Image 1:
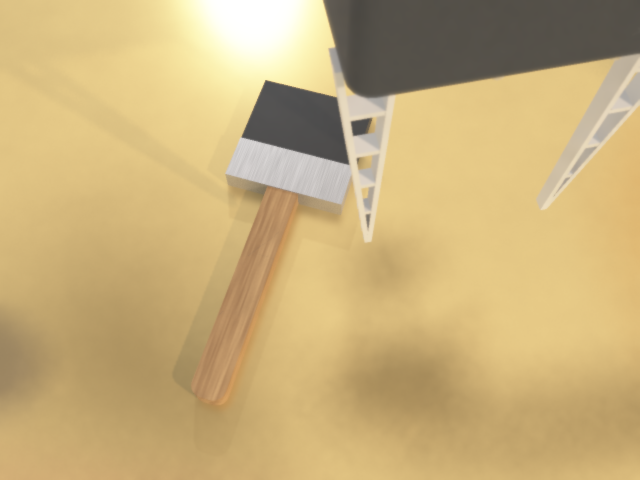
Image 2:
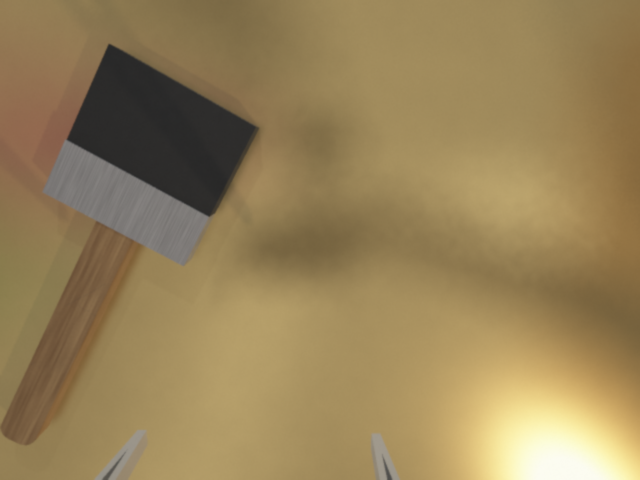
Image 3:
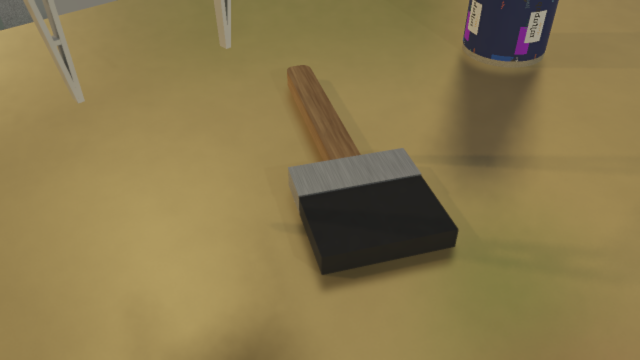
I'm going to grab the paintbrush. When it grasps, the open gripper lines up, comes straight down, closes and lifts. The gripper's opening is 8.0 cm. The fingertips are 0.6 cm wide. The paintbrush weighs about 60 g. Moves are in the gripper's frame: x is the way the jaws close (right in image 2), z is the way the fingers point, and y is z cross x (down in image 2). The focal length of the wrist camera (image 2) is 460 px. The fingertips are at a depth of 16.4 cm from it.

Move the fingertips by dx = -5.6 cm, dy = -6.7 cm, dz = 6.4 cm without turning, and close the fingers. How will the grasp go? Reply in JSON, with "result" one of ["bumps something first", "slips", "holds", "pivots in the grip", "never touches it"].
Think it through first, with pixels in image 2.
Open fingertips: [68, 220] and [241, 222]
Their height above the table: 0.6 cm
Way in: clear.
The fingers overlap it by 0.7 cm from their tips.
Width at the pads: 5.2 cm
Once gripped, the pads press on it about 30° from head-on.
Weight: about 60 g
Center of mass: [122, 223], 0.9 cm horizontally from the middle of where it's gripped
The pads can hold that.
Answer: {"result": "holds"}
